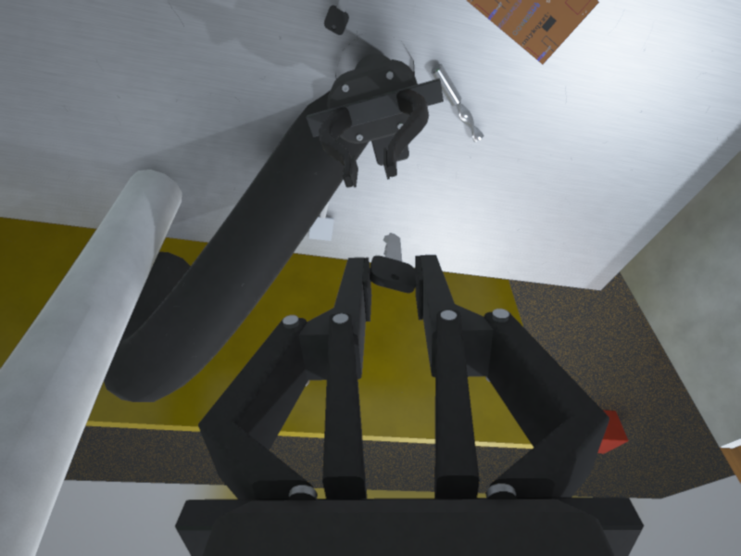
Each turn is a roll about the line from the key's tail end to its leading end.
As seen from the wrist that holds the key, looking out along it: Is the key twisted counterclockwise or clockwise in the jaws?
clockwise

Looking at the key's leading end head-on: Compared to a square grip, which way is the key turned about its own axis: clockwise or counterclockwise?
counterclockwise

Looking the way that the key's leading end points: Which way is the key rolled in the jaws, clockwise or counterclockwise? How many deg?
clockwise, 20°
